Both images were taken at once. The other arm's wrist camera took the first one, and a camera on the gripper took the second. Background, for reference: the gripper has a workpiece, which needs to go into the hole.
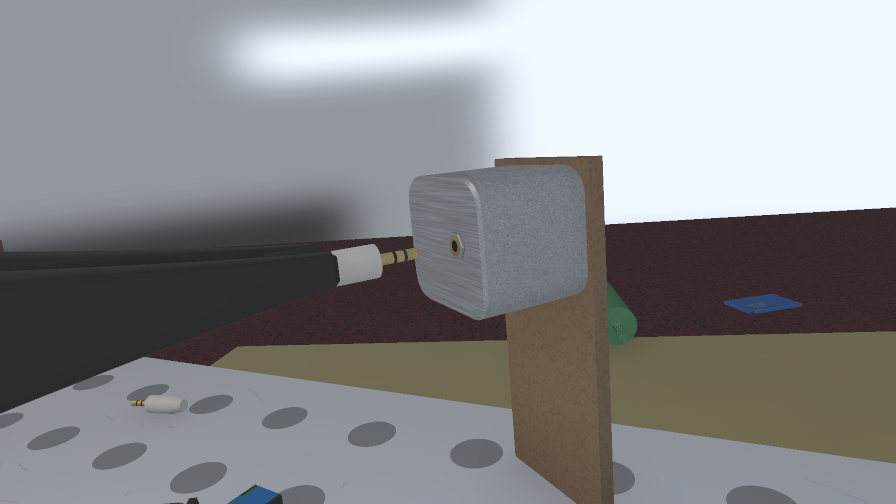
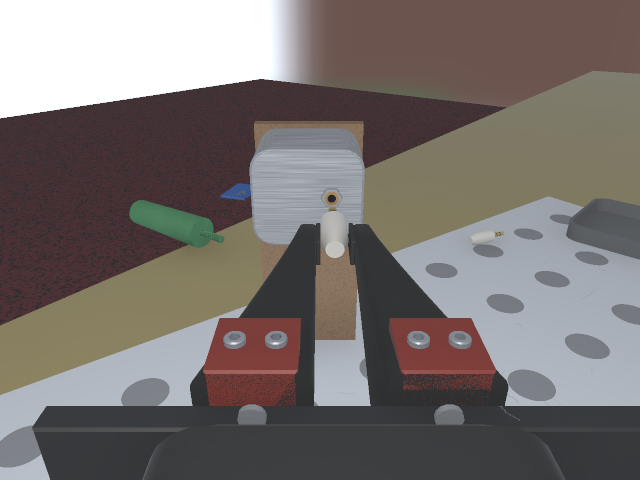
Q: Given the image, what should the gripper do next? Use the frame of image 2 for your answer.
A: It's lined up and straight, so push it straight in.
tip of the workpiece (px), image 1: [417, 252]
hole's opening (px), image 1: [454, 246]
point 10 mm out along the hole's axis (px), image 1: [427, 251]
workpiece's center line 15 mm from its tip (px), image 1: [372, 261]
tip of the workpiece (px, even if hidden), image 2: [332, 209]
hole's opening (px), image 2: [331, 198]
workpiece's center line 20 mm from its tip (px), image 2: [333, 229]
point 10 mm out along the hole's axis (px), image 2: [332, 207]
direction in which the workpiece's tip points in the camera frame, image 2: [0.00, -0.43, 0.90]
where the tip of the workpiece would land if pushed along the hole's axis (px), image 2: [331, 198]
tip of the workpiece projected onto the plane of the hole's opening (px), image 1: [454, 245]
